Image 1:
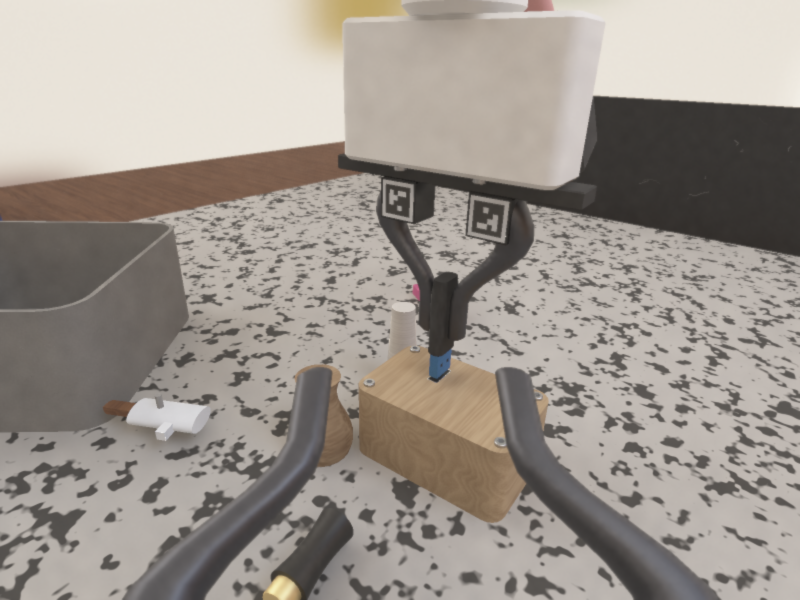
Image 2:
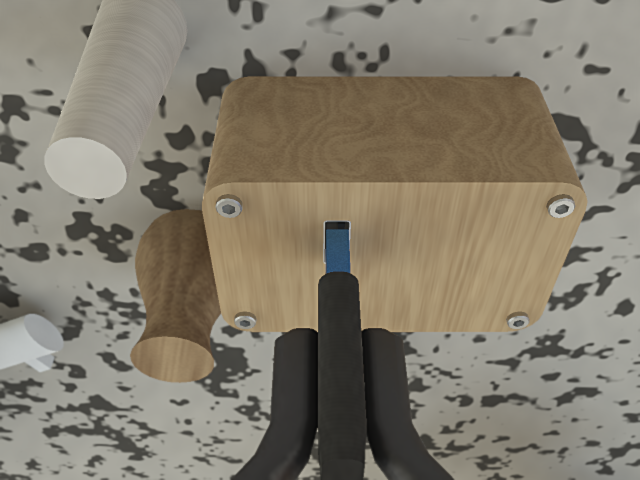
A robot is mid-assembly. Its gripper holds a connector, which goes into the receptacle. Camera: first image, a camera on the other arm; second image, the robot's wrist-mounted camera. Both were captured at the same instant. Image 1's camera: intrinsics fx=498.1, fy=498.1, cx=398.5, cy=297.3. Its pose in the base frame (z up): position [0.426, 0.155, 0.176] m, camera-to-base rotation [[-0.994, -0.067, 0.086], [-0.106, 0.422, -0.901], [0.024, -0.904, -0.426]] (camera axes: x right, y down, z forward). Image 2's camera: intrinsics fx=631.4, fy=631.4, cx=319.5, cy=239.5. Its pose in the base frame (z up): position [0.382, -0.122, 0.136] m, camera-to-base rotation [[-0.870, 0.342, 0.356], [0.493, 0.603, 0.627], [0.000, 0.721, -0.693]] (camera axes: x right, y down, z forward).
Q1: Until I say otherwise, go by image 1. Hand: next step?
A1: It's lined up and straight, so push it straight in.
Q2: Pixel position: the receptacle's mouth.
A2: (439, 374)
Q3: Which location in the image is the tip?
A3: (439, 371)
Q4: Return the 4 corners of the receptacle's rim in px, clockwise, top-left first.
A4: (427, 379), (441, 367), (450, 370), (436, 382)
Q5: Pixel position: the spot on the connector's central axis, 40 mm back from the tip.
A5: (445, 292)
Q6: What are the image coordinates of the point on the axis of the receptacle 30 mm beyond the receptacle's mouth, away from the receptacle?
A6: (443, 317)
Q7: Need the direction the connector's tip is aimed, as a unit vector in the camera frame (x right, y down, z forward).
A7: [-0.02, 0.90, 0.43]
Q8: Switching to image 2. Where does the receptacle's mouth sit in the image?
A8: (336, 242)
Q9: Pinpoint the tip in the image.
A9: (336, 249)
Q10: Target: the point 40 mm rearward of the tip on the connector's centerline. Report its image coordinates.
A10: (341, 432)
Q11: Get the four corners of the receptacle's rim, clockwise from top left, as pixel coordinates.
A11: (324, 221), (349, 221), (347, 263), (324, 263)
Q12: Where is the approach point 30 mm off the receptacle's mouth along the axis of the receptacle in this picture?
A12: (339, 369)
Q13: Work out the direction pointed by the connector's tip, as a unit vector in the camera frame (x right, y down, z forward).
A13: [0.00, -0.72, 0.69]
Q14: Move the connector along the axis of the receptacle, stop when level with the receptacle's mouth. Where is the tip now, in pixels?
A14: (336, 242)
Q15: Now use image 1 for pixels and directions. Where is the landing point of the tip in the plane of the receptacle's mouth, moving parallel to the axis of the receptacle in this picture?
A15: (439, 374)
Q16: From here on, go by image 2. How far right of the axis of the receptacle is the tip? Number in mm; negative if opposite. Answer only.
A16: 0.0
